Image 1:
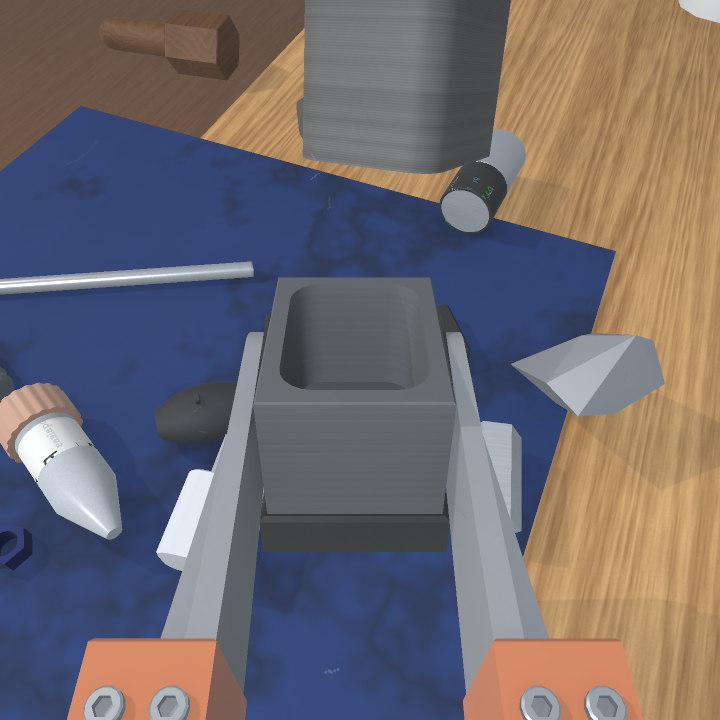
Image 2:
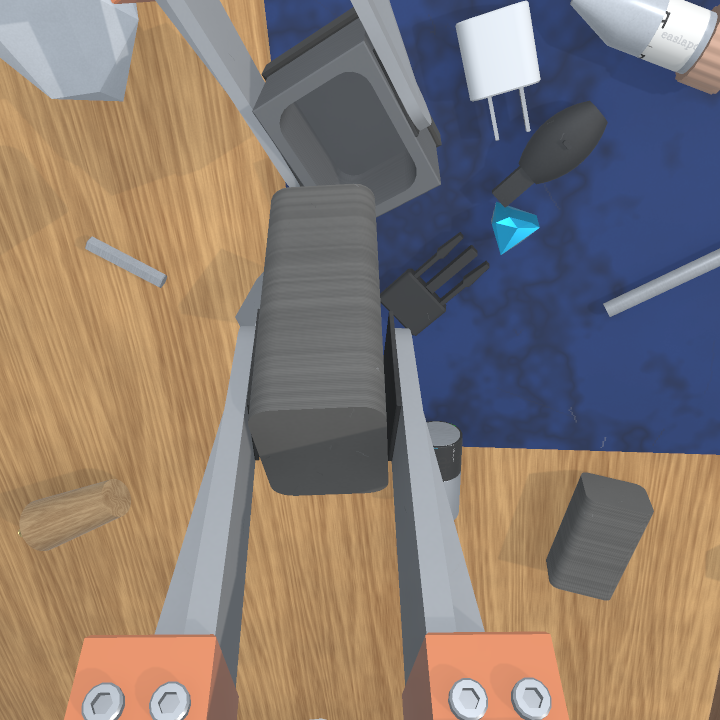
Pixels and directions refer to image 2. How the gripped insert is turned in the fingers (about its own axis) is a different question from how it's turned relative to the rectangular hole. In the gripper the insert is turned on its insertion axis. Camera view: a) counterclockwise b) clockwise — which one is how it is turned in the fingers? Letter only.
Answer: a
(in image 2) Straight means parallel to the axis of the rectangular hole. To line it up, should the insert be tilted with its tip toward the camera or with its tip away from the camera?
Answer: Tilt it 11° with its tip away from the camera.
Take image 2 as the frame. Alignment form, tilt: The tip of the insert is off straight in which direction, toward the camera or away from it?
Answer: The tip is off straight by 11° toward the camera.
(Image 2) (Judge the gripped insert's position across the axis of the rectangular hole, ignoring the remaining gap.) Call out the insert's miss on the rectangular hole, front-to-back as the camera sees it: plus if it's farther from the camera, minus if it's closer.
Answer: +10 mm
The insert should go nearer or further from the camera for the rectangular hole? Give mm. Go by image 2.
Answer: Nearer, 10 mm.
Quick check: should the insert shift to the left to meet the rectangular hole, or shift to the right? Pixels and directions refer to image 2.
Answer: It should shift to the right.
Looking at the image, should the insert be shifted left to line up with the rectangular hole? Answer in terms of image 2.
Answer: No
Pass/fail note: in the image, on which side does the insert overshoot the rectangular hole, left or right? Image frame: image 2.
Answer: Left
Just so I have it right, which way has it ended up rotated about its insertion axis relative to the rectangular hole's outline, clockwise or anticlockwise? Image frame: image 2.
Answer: Clockwise
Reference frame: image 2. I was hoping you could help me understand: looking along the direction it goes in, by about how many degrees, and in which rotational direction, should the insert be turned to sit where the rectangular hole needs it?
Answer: 28° counterclockwise
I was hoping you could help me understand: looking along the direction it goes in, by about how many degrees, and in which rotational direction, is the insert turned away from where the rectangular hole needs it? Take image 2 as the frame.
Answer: 28° clockwise
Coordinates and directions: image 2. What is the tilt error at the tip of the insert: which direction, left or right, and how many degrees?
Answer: Left, 5°
